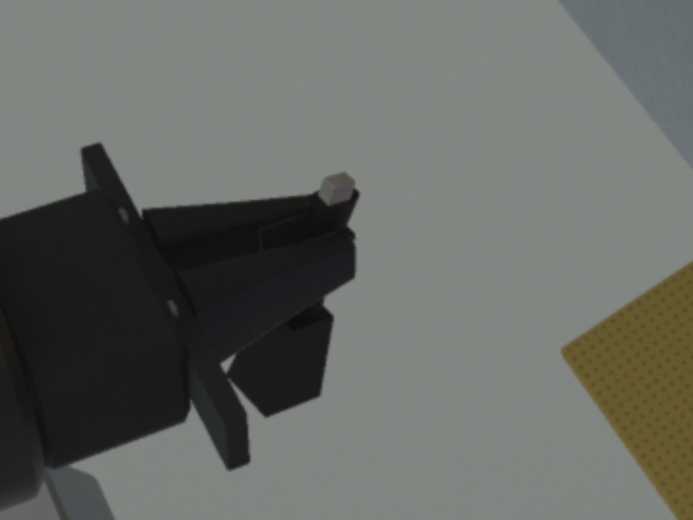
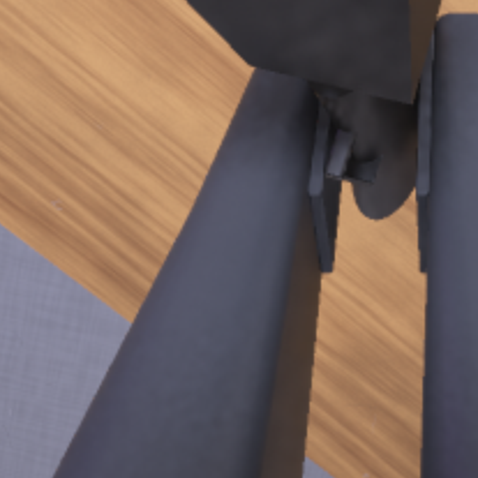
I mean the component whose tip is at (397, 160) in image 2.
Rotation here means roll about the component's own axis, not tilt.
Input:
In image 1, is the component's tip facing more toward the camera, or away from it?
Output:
Toward
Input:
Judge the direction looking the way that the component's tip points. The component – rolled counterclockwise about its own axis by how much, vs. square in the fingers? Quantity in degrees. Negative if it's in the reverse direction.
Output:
-14
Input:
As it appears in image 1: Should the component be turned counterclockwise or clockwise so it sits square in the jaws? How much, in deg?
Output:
Clockwise, 14°
